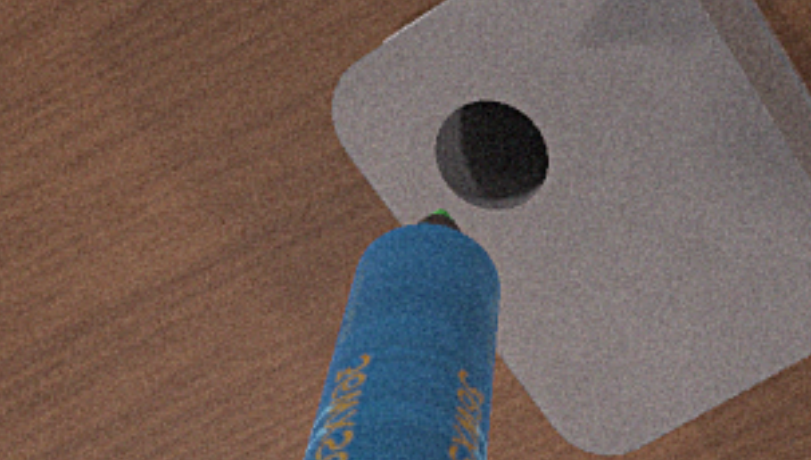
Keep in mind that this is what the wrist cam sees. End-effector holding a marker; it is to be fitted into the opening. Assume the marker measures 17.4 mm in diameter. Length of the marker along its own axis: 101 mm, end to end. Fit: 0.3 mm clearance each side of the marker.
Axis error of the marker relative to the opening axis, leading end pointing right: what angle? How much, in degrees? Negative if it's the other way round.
-10

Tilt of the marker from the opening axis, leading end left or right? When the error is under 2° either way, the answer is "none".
left

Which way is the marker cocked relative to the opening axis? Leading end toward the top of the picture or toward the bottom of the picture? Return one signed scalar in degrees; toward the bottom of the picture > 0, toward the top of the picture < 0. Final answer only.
-8

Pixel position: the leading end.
[441, 214]

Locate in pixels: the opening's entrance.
[492, 156]

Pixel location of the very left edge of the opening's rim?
[435, 156]

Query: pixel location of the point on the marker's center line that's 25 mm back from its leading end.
[426, 302]

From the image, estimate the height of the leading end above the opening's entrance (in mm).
31

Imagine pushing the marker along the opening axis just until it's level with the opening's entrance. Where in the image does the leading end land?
[493, 157]
